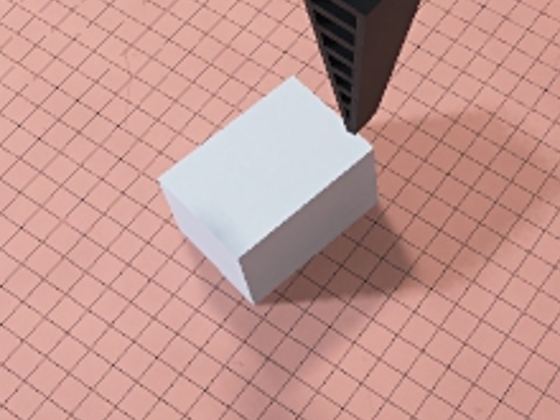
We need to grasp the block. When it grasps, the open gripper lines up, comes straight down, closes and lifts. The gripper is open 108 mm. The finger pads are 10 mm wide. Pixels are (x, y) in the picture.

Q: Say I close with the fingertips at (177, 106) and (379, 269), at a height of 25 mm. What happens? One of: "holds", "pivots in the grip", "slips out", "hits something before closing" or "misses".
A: holds
